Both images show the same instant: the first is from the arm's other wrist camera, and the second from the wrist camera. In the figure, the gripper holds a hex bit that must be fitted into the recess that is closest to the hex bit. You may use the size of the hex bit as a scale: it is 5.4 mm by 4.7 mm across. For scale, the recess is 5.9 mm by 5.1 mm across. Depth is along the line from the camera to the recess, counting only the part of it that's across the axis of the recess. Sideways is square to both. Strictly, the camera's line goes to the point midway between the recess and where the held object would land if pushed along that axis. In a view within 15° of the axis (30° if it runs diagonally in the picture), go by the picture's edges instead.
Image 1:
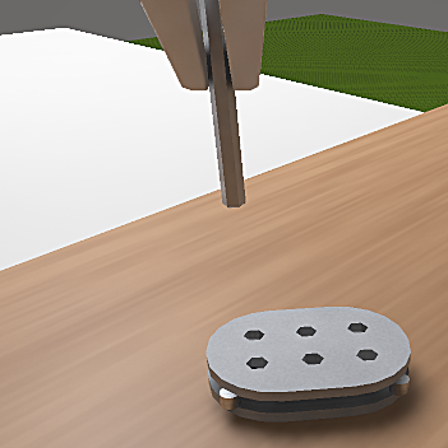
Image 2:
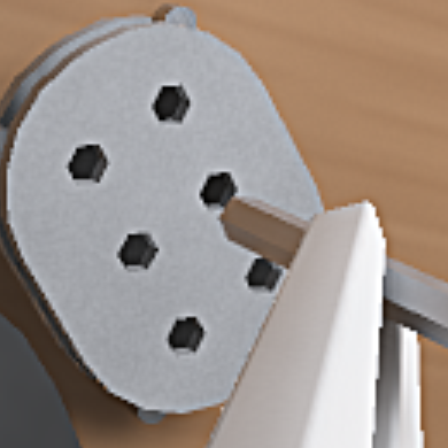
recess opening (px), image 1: [257, 363]
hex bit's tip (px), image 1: [234, 204]
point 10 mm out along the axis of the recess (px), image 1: [255, 330]
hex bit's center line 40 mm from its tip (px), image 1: [214, 17]
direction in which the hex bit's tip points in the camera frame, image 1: [0.04, 0.85, 0.53]
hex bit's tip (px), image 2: [239, 217]
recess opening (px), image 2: [88, 164]
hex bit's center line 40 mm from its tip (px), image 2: [427, 306]
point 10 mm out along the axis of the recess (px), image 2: [120, 180]
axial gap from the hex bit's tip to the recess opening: 44.0 mm
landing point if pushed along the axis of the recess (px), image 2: [77, 142]
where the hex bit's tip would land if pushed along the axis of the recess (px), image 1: [243, 363]
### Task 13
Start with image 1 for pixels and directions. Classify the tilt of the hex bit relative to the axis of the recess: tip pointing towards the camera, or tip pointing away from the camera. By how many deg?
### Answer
away, 2°
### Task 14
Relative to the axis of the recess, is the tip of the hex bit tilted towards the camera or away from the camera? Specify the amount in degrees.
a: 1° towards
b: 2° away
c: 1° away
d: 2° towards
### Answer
b
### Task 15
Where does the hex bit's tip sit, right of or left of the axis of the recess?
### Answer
left
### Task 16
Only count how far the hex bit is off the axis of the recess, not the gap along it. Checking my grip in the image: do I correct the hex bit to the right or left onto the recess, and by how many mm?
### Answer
Right, 3.5 mm
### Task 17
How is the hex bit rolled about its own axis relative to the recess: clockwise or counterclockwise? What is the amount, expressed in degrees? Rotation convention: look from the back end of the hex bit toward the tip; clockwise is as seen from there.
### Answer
clockwise, 8°
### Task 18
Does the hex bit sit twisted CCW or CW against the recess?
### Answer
It sits twisted 8° CW.
